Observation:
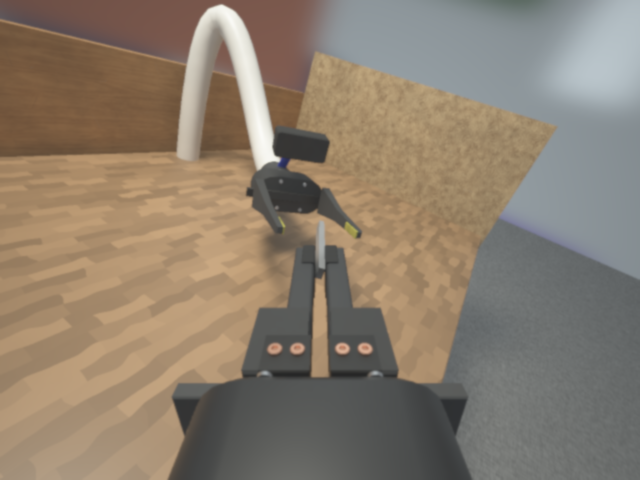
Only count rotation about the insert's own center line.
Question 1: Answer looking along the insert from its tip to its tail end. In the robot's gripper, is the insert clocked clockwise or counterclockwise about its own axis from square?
counterclockwise
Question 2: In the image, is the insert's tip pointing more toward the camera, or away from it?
away
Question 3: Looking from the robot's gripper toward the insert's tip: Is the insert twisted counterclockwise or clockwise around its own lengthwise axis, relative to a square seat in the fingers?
clockwise
